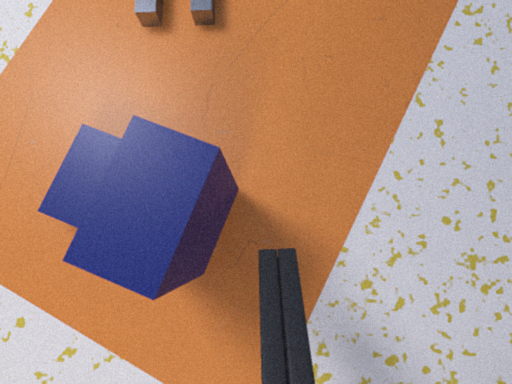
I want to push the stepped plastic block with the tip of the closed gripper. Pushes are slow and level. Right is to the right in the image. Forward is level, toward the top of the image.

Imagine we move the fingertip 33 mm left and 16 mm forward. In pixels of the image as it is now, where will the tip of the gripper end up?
(183, 221)

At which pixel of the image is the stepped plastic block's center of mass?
(156, 205)

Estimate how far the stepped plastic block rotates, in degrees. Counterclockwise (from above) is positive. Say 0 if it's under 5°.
0
